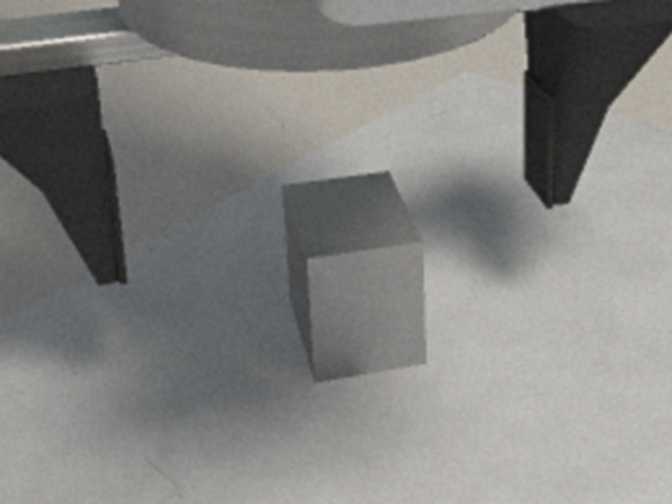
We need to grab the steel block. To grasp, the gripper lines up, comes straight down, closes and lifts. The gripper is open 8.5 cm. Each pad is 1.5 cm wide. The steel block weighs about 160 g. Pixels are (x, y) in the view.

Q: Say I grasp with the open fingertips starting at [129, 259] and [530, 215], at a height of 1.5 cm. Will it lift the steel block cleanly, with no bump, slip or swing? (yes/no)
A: yes
